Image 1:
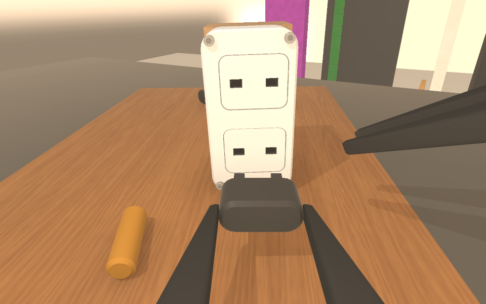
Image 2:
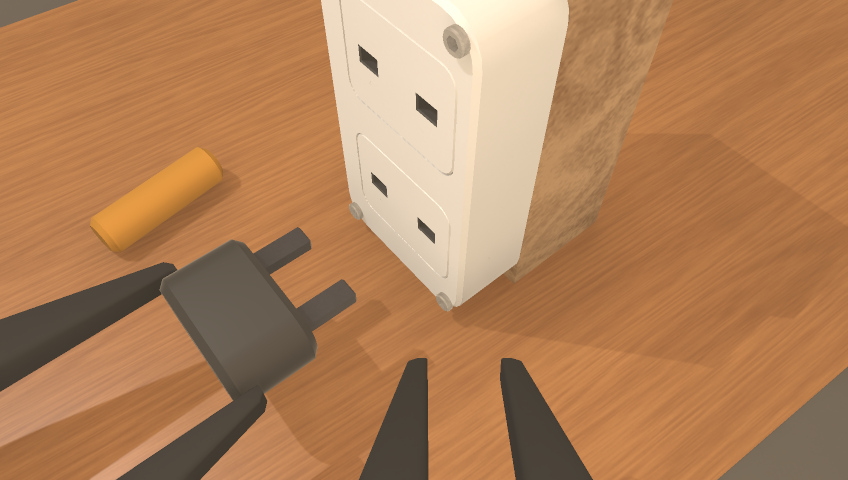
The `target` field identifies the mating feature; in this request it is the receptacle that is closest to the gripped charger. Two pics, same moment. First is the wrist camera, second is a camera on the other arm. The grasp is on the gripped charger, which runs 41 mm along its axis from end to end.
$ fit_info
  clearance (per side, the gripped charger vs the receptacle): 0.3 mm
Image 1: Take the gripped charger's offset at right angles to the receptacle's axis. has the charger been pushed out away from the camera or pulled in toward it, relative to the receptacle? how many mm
pushed out away from the camera, 3 mm
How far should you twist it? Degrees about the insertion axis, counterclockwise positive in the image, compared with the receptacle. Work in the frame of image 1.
+1.8
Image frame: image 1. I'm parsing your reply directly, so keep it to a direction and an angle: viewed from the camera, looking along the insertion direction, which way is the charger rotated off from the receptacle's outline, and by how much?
clockwise 1.8°
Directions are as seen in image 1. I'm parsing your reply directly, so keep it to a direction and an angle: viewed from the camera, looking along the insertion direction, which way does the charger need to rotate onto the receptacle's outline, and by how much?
counterclockwise 1.8°
